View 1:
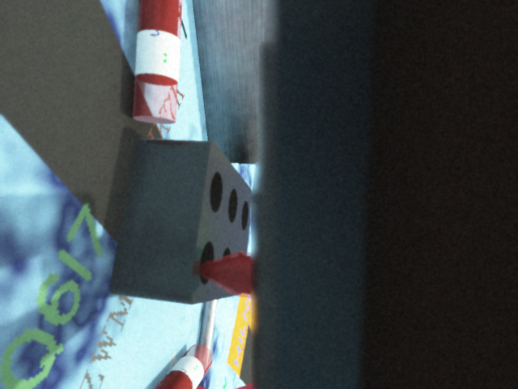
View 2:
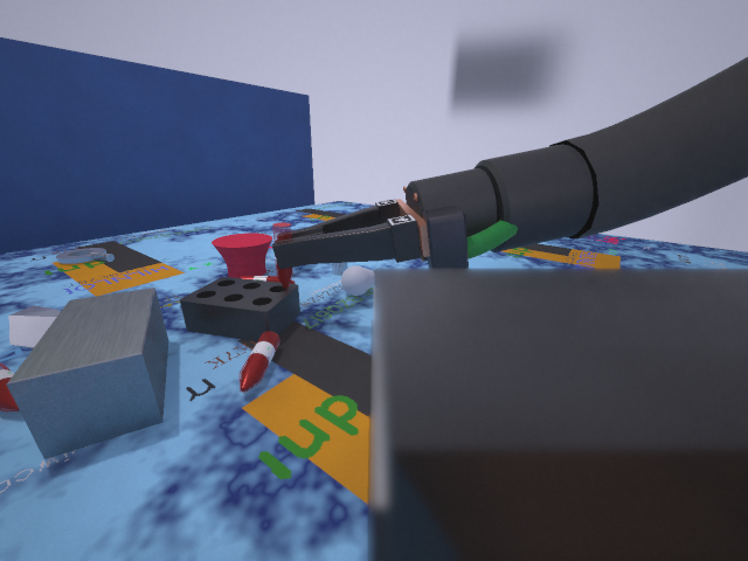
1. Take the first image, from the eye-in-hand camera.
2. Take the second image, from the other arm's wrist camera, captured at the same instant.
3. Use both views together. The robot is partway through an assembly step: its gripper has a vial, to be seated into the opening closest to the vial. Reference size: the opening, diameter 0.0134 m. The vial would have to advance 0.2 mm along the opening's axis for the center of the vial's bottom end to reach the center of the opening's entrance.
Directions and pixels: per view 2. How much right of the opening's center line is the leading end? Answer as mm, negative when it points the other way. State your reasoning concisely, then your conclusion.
Leading end at x=286, y=288, opening at x=278, y=288
Gap along the axis ≈ 0.2 mm
Pushed straight in, it lands at x=286, y=288
Its miss has a component of 7.7 px right
Scale that way ≈ 1.35 px/mm
Offset = 7.7 / 1.35 = 5.7 mm
Answer: 5.7

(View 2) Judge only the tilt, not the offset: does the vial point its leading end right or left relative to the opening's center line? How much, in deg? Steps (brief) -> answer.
Leading end at x=286, y=288
30 mm back along its center line: x=283, y=250
If it were straight, that would be at x=282, y=250
The difference has a component of 1.2 px right
At about 1.41 px/mm, that's 1.2 / 1.41 = 0.9 mm
Its tail end leans asin(0.9 / 30) = 2° that way, so its leading end points left
Answer: 2° left
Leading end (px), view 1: x=201, y=269
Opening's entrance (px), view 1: x=207, y=262
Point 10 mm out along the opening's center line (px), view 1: x=238, y=266
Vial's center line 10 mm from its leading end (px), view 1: x=233, y=273
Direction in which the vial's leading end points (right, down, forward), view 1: [-0.97, -0.06, 0.21]
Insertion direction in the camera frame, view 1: [-0.98, -0.06, 0.19]
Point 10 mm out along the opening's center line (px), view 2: x=277, y=276
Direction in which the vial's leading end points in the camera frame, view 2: [-0.04, 0.93, 0.37]
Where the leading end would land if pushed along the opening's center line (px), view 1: x=200, y=269

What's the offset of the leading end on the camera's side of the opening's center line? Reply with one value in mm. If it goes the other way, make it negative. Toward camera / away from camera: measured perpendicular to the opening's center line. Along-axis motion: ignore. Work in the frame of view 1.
5.3

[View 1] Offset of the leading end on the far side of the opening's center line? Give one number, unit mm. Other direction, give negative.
-5.3
